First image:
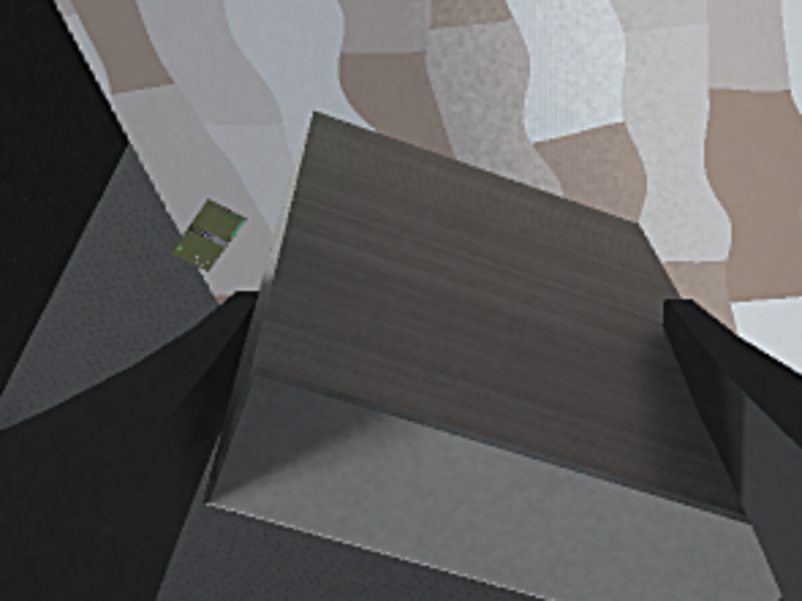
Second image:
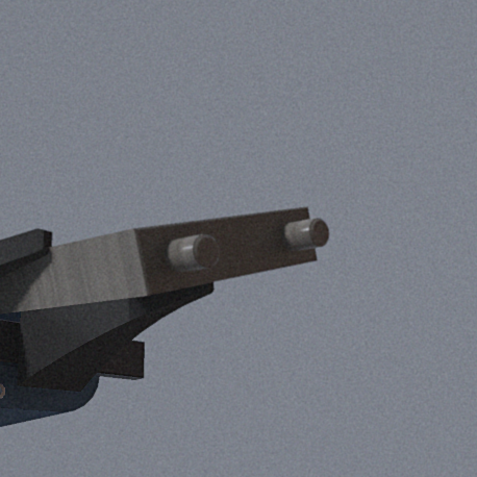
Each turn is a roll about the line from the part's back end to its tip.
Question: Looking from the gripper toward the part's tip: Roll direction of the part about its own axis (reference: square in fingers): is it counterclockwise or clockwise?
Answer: Clockwise
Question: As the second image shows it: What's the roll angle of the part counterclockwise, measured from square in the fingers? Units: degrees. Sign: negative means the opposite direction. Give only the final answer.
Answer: +20
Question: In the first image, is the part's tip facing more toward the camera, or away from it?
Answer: Away
